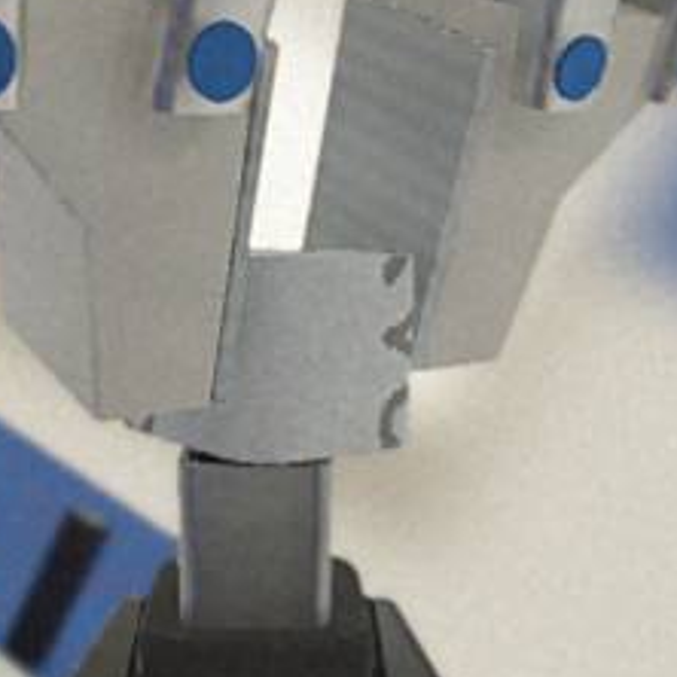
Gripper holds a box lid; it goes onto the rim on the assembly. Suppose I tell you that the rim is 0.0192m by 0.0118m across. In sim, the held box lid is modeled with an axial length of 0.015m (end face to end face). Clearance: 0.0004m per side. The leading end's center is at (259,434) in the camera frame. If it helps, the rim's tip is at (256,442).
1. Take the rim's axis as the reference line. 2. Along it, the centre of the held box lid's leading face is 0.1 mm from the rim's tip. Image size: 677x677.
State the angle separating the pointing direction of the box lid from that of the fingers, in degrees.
21°

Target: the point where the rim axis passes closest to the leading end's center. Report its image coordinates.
(256,440)

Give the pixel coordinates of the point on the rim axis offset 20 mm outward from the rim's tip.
(254,188)

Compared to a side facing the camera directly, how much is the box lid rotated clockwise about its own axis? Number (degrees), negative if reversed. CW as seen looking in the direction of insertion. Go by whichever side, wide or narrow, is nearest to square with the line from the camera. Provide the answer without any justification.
-33

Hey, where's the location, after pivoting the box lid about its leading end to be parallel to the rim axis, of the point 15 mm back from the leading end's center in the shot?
(259,251)

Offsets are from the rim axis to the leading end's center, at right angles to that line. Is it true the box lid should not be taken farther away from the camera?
Yes

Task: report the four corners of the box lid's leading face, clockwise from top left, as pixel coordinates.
(105,423), (264,407), (430,446), (253,470)

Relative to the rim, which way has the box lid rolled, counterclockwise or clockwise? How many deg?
counterclockwise, 34°

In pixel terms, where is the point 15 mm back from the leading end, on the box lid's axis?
(259,251)

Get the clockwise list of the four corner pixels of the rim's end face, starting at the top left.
(192,423), (323,423), (333,466), (174,466)

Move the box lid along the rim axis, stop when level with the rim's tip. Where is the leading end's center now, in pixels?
(259,436)
